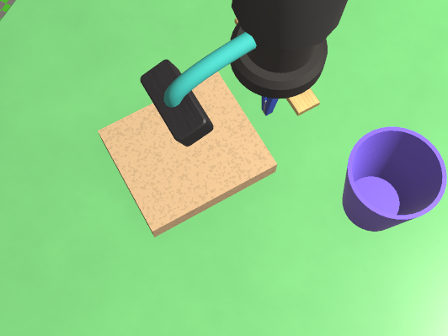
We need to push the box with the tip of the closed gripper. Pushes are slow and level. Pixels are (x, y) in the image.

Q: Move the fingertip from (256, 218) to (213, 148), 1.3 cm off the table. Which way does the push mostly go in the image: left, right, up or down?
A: up

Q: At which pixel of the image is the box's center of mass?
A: (187, 151)

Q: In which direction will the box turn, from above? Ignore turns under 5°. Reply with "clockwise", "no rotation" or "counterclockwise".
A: counterclockwise
